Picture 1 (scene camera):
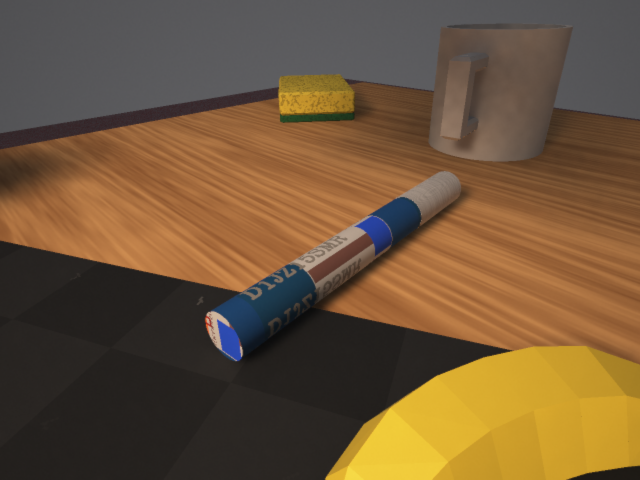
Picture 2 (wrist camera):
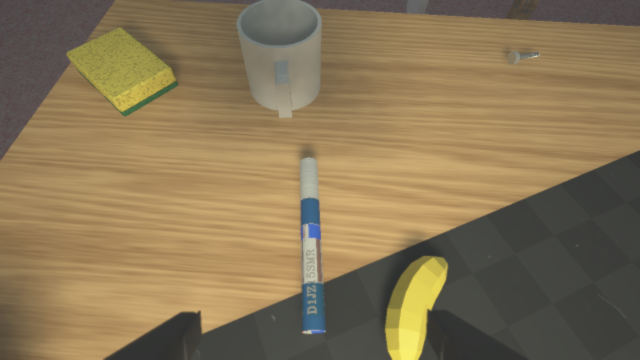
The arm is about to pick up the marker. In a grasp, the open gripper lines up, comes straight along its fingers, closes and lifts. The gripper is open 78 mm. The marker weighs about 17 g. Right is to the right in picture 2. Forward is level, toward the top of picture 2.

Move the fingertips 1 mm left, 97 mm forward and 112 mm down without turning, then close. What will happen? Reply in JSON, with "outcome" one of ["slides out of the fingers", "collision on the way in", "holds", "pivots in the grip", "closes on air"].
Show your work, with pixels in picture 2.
Open fingertips: (264, 214) and (363, 214)
Their height above the table: 18 mm
Way in: clear.
The fingers overlap it by 2 mm from their tips.
They meet a corner or a slope.
That's too steep for friction to hold.
Answer: {"outcome": "slides out of the fingers"}

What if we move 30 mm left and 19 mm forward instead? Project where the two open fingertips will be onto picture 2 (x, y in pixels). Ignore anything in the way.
(130, 268) and (337, 267)

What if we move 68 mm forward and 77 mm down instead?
(255, 230) and (375, 230)

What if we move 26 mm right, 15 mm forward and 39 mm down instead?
(287, 304) and (452, 303)

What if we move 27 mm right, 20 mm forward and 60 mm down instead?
(291, 301) and (437, 300)
